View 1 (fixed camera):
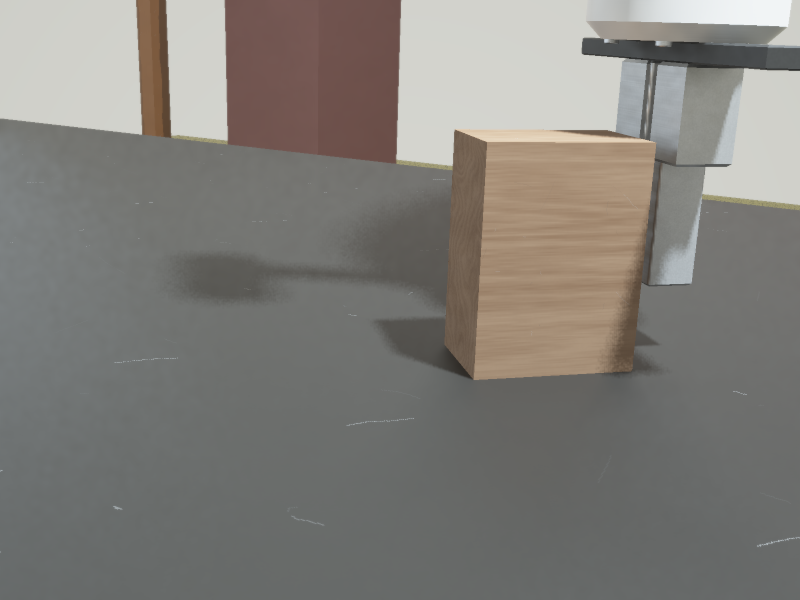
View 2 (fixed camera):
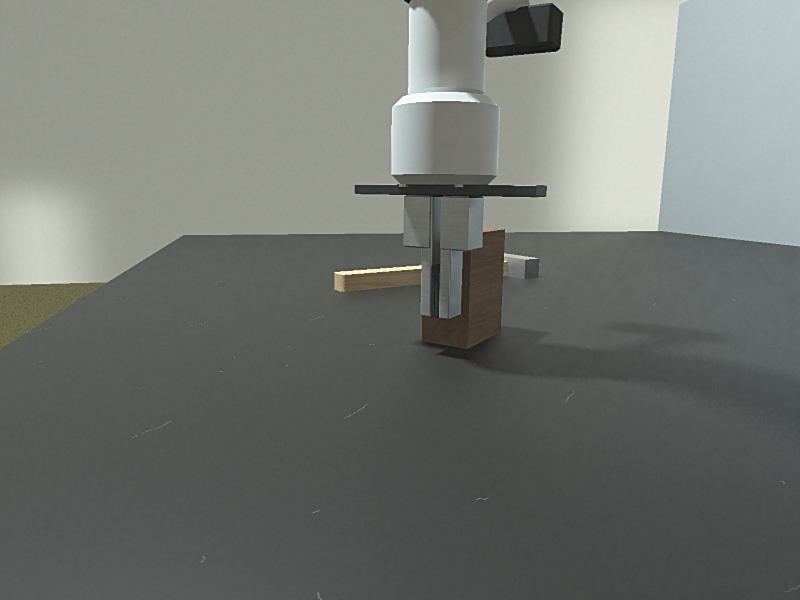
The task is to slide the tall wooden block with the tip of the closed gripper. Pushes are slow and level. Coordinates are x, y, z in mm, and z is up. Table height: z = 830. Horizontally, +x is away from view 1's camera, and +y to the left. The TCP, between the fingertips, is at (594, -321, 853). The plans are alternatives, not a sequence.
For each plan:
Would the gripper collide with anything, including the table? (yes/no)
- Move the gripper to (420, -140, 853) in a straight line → yes
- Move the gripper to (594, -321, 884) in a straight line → no
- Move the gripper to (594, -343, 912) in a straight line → no
